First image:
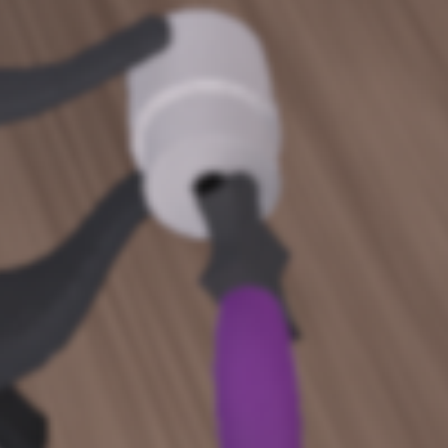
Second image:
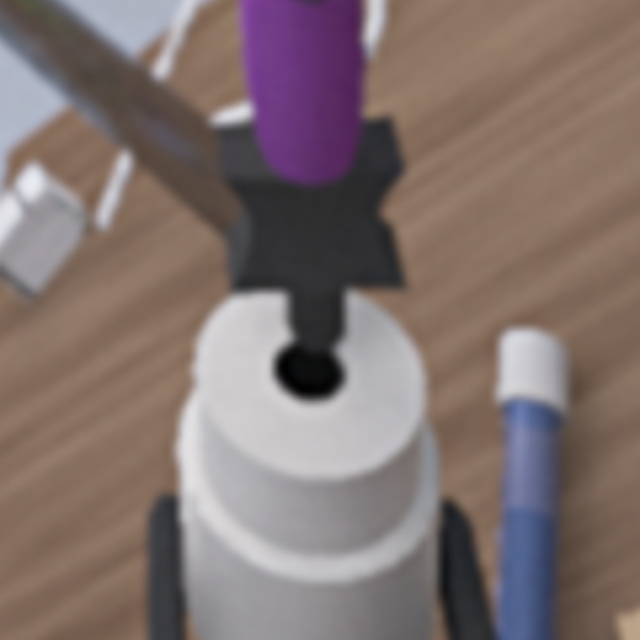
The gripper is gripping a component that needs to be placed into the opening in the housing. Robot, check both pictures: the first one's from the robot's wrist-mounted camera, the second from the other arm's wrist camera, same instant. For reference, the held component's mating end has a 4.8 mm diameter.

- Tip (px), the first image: (240, 184)
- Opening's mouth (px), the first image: (212, 187)
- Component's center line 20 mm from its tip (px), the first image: (250, 317)
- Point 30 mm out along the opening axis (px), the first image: (243, 403)
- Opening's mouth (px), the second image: (308, 370)
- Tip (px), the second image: (316, 326)
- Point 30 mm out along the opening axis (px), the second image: (309, 53)
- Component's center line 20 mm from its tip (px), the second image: (308, 136)
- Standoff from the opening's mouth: 0.6 mm
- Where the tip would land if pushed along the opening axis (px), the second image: (316, 332)
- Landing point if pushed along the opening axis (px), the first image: (239, 180)
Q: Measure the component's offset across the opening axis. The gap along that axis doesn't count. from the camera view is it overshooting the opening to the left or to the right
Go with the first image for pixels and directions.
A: to the right
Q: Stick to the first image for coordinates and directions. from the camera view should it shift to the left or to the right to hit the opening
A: to the left
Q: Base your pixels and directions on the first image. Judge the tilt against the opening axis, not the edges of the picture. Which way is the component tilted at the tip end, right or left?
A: Right
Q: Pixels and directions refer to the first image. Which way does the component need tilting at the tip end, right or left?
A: Left
